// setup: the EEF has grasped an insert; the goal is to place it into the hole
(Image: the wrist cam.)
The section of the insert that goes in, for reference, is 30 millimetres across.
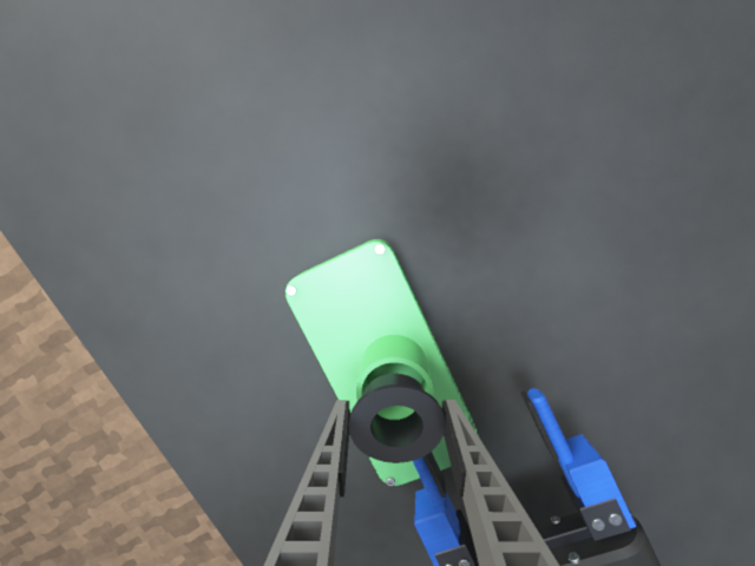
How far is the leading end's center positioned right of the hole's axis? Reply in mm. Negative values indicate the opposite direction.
0.0
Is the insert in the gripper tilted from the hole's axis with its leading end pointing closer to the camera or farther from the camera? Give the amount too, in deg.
10° closer
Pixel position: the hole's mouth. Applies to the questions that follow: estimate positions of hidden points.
(394, 393)
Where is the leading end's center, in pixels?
(394, 400)
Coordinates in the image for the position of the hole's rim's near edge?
(394, 362)
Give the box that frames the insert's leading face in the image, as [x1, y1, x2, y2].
[362, 373, 427, 425]
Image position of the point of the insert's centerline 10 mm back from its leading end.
(396, 416)
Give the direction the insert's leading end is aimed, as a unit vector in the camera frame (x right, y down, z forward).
[0.01, -0.35, 0.94]
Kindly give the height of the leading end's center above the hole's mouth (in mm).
5.6
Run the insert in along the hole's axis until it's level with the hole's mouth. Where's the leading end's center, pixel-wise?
(394, 394)
